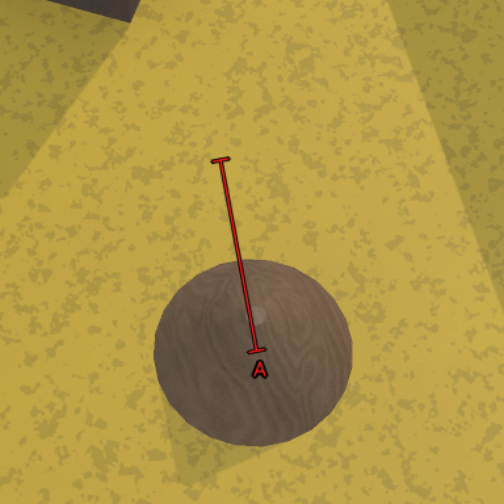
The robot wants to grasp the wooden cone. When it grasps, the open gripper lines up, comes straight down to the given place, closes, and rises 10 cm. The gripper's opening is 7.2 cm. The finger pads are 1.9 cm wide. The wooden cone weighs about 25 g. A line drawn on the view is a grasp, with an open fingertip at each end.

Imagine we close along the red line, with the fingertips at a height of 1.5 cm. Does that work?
No
